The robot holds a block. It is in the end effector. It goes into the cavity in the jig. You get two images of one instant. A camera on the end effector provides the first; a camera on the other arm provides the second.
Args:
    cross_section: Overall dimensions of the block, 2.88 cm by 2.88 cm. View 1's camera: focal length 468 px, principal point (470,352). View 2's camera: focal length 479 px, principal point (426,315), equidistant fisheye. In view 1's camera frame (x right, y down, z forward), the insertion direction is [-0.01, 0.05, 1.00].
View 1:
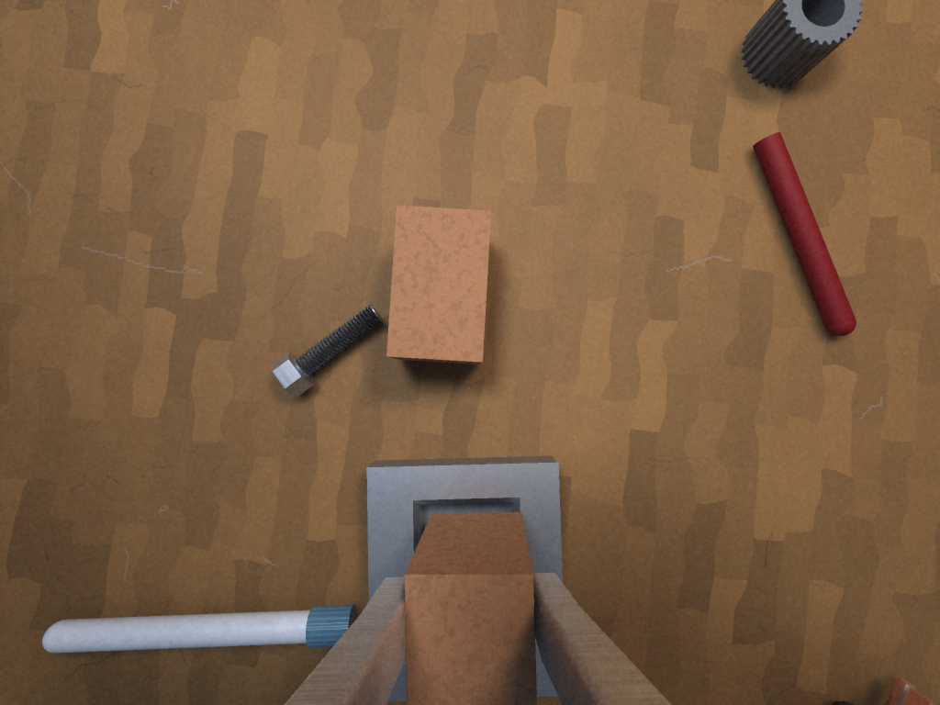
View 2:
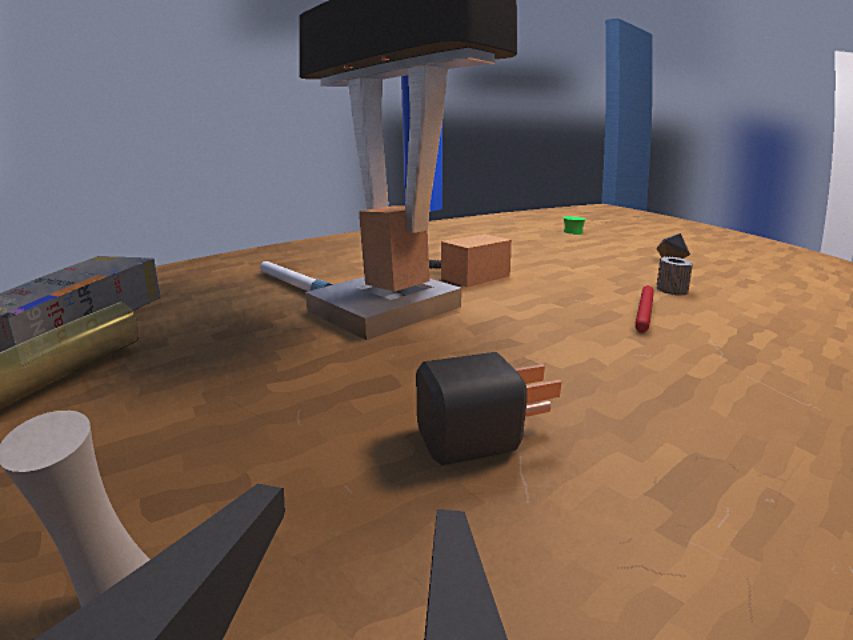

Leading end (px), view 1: (477,558)
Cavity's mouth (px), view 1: (467,553)
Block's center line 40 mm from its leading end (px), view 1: (471,625)
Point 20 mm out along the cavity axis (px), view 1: (468,580)
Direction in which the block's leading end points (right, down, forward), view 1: [0.05, 0.04, 1.00]
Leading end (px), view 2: (397,282)
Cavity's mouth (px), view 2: (394,287)
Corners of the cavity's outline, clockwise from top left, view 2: (360,287), (397,277), (429,287), (391,298)
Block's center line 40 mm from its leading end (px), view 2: (392,219)
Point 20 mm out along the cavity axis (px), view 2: (393,256)
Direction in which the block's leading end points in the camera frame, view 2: [0.05, 0.95, 0.32]
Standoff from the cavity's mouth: 3.5 mm
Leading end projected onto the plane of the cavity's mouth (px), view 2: (397,288)
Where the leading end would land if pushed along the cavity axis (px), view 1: (477,554)

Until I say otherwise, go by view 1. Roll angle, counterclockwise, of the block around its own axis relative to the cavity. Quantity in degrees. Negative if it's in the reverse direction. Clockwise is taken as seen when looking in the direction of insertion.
0

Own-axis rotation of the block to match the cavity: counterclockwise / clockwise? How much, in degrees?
0°

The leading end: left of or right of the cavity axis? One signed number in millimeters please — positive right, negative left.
3.1

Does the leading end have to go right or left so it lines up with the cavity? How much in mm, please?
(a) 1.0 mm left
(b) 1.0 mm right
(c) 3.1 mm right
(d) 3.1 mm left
d

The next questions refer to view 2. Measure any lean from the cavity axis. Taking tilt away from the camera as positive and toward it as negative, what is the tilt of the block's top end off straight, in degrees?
+3°

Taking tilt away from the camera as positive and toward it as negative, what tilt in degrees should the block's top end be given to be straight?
-3°
